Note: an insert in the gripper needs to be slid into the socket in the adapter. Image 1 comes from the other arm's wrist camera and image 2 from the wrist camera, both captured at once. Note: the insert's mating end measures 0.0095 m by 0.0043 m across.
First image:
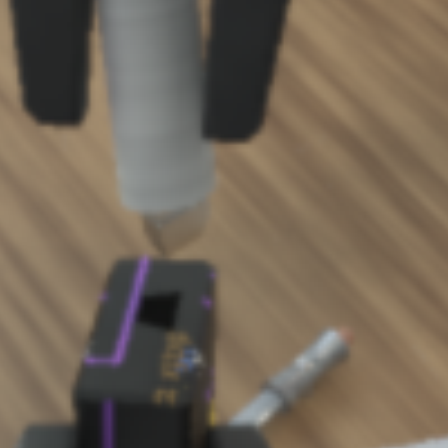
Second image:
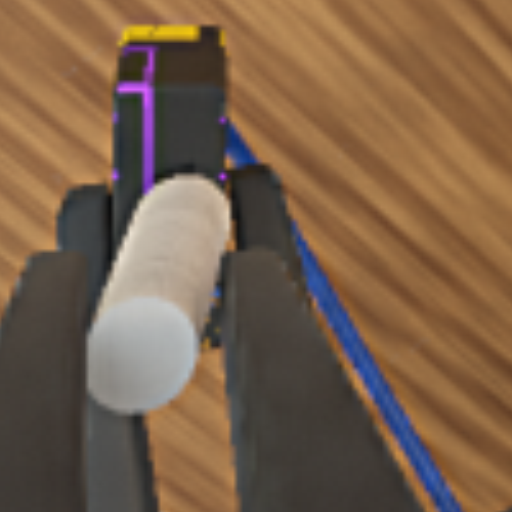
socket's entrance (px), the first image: (157, 309)
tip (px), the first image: (174, 244)
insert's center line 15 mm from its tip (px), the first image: (162, 130)
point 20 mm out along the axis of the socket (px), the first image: (156, 159)
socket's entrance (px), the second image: (174, 201)
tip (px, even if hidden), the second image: (188, 202)
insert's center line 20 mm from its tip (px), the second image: (165, 273)
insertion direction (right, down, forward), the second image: [0.06, -0.27, 0.96]
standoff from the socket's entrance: 7.5 mm
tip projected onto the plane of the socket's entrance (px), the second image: (189, 178)
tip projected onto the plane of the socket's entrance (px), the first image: (174, 298)
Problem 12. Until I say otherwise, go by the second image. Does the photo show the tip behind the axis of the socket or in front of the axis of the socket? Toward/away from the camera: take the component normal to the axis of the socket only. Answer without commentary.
in front
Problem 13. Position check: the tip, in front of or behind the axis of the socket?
in front
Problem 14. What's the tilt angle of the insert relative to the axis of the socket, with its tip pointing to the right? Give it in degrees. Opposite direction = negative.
6
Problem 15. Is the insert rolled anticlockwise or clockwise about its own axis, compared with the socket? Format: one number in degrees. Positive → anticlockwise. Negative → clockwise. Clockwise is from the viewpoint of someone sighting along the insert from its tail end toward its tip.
-32
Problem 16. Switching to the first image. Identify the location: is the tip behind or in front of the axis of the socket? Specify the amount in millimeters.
2.8 mm behind
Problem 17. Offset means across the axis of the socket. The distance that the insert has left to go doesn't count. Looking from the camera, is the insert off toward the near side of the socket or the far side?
Far side
